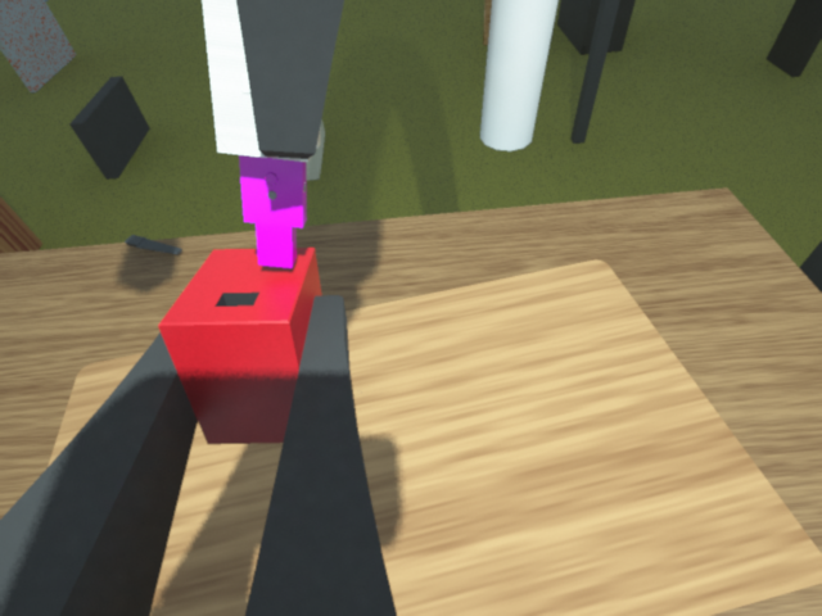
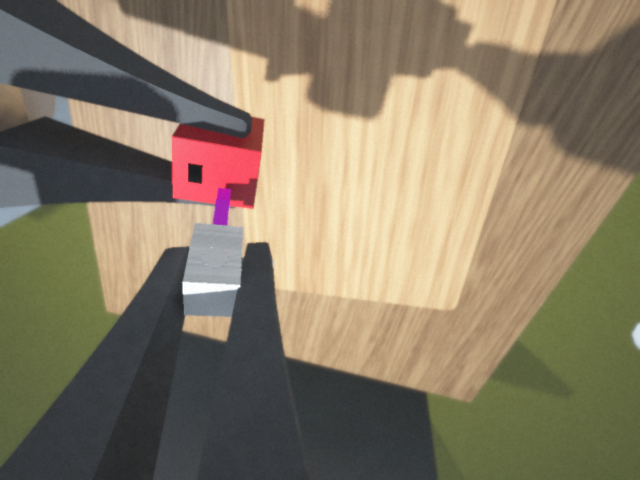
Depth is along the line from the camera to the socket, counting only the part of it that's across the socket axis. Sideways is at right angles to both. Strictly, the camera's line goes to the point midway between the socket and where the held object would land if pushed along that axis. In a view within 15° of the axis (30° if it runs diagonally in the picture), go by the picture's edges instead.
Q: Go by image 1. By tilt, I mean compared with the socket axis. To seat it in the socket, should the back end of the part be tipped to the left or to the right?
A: left
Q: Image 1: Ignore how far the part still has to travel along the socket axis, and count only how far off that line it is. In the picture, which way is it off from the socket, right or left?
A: right
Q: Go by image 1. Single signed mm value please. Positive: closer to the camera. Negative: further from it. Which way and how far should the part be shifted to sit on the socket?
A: 8
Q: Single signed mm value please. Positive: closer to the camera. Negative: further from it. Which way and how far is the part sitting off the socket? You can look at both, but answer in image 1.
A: -8
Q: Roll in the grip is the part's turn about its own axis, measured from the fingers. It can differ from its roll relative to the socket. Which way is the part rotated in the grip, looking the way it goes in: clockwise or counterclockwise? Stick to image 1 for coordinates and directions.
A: clockwise
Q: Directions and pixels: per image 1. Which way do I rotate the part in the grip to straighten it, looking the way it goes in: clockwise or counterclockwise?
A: counterclockwise
